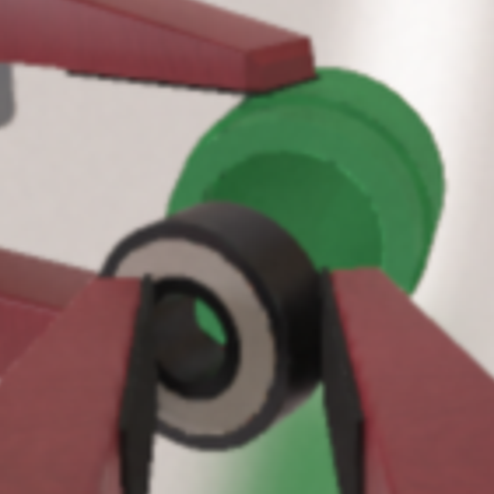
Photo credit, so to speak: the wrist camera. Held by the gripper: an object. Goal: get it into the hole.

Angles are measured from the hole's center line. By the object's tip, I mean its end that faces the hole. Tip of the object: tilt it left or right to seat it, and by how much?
Left by 19°

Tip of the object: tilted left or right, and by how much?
Right by 19°

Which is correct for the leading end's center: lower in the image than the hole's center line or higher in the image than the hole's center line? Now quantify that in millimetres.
1.9 mm higher

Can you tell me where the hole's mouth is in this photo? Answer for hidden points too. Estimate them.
(286, 245)

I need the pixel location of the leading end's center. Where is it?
(232, 313)

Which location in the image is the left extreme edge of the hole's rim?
(193, 239)

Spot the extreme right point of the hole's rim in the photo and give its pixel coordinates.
(382, 252)

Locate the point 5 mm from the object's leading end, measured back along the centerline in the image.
(207, 326)

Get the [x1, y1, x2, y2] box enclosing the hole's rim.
[194, 152, 381, 335]

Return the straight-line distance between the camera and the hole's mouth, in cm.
18.1 cm

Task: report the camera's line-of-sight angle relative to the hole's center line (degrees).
21

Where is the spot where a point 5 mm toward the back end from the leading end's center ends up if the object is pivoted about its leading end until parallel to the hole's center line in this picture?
(221, 328)

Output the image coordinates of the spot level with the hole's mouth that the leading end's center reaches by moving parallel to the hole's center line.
(286, 232)
